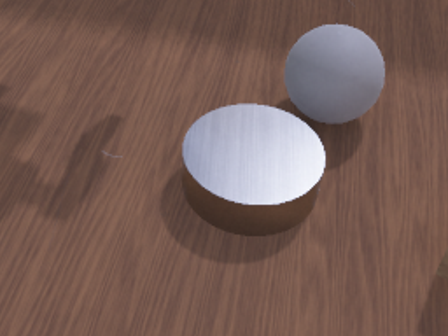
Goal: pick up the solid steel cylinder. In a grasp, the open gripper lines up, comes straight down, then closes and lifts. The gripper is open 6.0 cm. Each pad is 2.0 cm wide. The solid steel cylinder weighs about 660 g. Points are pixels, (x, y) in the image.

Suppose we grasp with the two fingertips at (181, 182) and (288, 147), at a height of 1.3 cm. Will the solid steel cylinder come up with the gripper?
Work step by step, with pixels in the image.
Way in: a finger hits the solid steel cylinder at (281, 122).
Answer: No.
